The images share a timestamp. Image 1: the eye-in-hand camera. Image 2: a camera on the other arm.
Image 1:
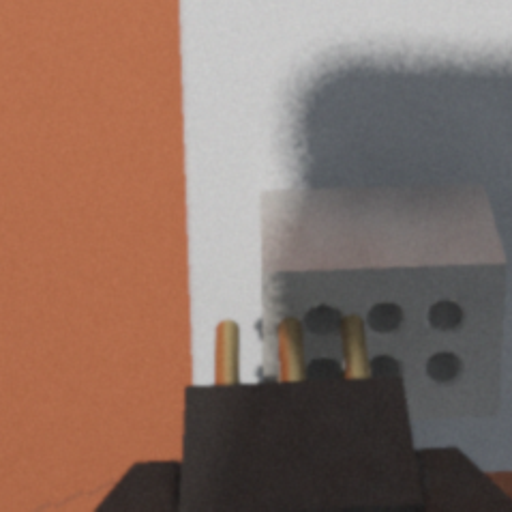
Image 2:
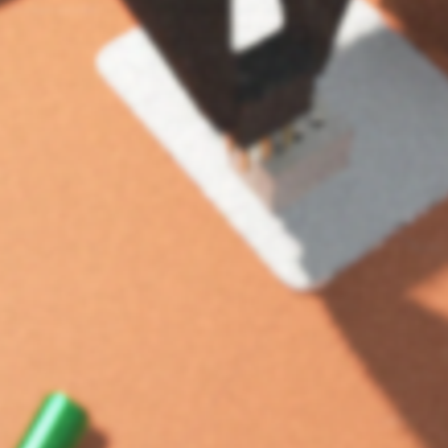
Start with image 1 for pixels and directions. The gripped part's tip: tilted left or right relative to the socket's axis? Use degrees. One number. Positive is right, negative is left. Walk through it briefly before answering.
Tip at [290, 352]
10 mm back along its center line: [294, 430]
If it were straight, that would be at [293, 427]
The difference has a component of 0.7 px right
At about 13.11 px/mm, that's 0.7 / 13.11 = 0.1 mm
Its tail end leans asin(0.1 / 10) = 1° that way, so its tip points left
So: -1
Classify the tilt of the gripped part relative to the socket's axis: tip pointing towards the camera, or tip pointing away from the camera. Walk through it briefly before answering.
Tip at [290, 352]
10 mm back along its center line: [294, 430]
If it were straight, that would be at [293, 427]
The difference has a component of 3.7 px away from the camera
At about 10.88 px/mm, that's 3.7 / 10.88 = 0.3 mm
Its tail end leans asin(0.3 / 10) = 2° that way, so its tip points towards the camera
So: towards
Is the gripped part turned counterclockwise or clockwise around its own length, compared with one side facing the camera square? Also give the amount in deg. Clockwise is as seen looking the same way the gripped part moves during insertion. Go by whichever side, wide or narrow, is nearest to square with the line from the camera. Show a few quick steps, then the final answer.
Across its tip, its midline runs from [219, 355] to [359, 349]
Square to the camera, that would run from [219, 358] to [359, 347]
So it's rolled about 2° clockwise
So: clockwise, 2°
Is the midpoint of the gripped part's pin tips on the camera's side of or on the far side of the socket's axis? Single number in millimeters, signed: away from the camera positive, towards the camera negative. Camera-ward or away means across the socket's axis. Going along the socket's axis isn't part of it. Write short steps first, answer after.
Image 1: tip at [290, 352], socket at [383, 346]
Image 2: tip at [258, 146], socket at [289, 127]
Let g be the gap along the axis, d the offset away from image 1's camera, and s the offset to the right in image 1
s ≈ -7.8 mm
In image 1 it looks -0.6 mm out along the axis: 0.56 g + 0.83 d + 0.04 s = -0.6
In image 2 it looks -3.9 mm out along the axis: 0.59 g - 0.57 d + 0.57 s = -3.9
Solving: g = 0.4 mm, d = -0.6 mm
So: -0.6
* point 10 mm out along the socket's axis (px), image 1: [394, 419]
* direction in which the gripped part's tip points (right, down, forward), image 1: [-0.13, -0.39, 0.91]
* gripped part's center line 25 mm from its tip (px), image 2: [262, 66]
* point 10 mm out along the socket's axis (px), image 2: [291, 96]
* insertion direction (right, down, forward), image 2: [0.03, 0.53, 0.85]
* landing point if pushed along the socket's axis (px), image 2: [258, 147]
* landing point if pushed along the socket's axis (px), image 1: [289, 350]
